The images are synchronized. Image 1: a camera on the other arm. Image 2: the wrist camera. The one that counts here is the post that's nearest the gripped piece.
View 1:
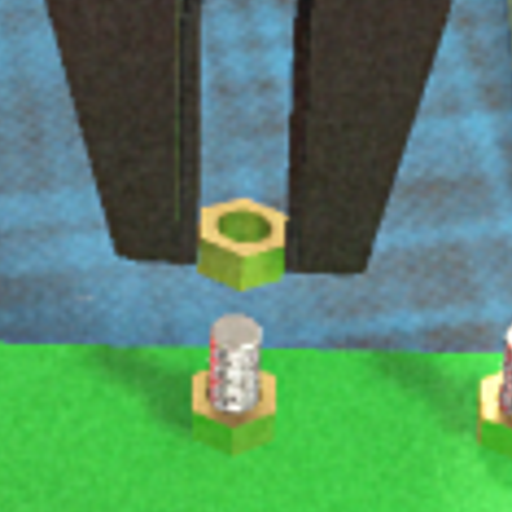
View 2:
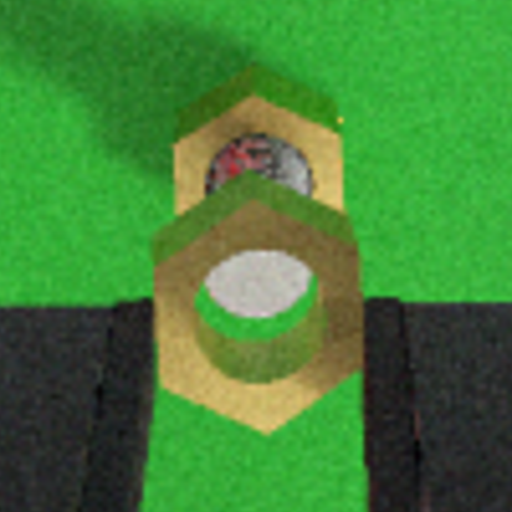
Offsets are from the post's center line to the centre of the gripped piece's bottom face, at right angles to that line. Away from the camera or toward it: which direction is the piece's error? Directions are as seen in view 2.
Toward the camera.

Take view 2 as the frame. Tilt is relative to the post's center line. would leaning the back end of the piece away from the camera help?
yes
